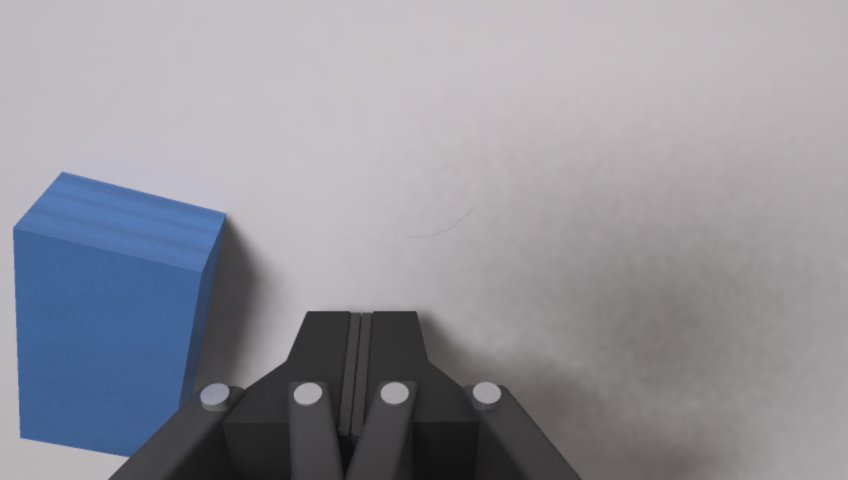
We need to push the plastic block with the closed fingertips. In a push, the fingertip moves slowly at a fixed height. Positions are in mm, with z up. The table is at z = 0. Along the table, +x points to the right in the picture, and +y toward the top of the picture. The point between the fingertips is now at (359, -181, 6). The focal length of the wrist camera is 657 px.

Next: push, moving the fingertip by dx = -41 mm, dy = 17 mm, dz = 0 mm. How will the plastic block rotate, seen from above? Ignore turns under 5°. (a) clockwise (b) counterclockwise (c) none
b
